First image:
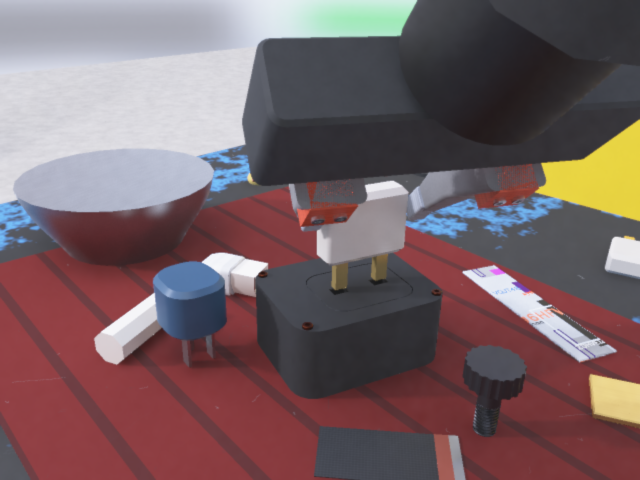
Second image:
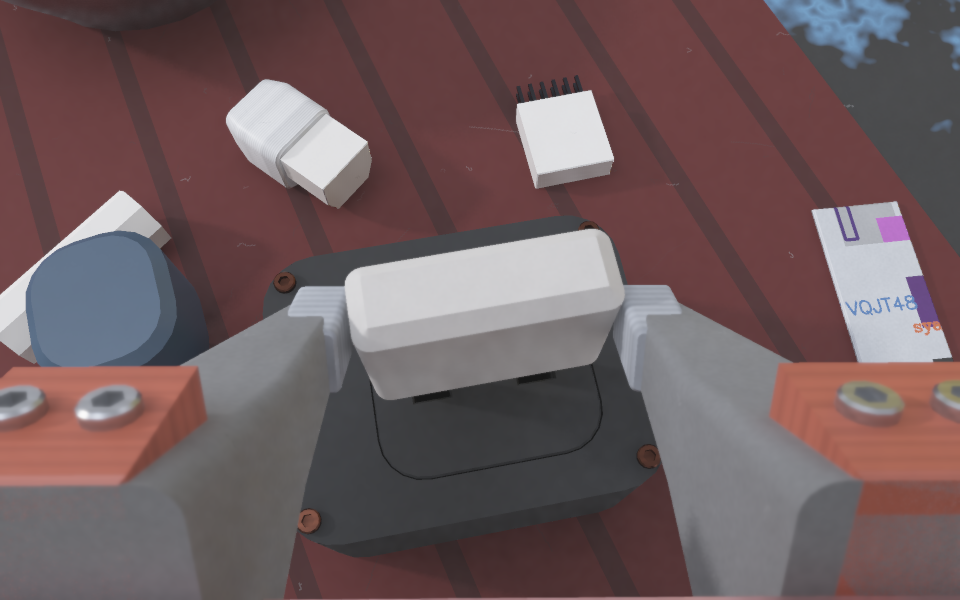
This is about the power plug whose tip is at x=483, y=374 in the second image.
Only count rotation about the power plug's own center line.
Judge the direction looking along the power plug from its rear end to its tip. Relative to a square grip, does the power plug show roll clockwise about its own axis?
no
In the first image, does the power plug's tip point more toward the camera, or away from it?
away
